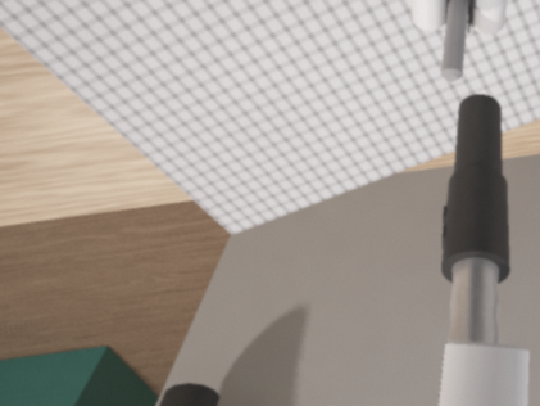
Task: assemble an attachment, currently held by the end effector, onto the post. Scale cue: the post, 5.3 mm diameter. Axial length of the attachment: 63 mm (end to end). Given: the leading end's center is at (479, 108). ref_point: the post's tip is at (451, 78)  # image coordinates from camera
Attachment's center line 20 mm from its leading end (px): (478, 179)
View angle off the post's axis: 60°
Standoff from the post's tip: 9.2 mm
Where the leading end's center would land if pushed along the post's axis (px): (482, 73)
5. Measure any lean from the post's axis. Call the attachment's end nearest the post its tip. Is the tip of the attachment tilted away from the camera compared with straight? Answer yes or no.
yes
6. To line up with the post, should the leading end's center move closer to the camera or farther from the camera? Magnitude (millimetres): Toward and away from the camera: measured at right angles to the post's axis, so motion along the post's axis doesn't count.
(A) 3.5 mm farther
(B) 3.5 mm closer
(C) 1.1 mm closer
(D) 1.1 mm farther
A
